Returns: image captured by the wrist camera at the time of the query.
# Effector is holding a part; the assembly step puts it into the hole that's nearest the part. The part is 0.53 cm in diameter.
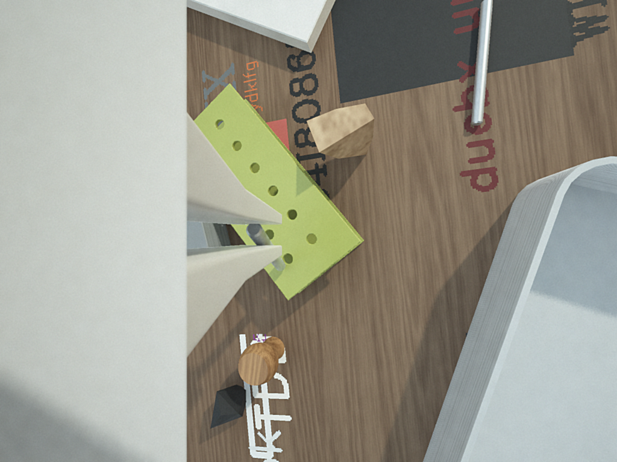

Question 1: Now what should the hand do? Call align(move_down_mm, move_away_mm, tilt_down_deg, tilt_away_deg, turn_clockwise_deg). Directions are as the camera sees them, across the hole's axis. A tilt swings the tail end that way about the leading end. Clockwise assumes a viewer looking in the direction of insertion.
align(-2.7, -4.2, 13, 15, 0)
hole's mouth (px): (287, 259)
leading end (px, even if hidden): (280, 266)
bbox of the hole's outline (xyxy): [282, 253, 292, 264]
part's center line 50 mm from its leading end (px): (261, 239)
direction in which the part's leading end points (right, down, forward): [0.05, 0.29, 0.95]
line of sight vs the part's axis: 14°
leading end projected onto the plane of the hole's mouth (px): (281, 265)
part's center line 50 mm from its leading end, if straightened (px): (234, 280)
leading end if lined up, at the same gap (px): (286, 259)
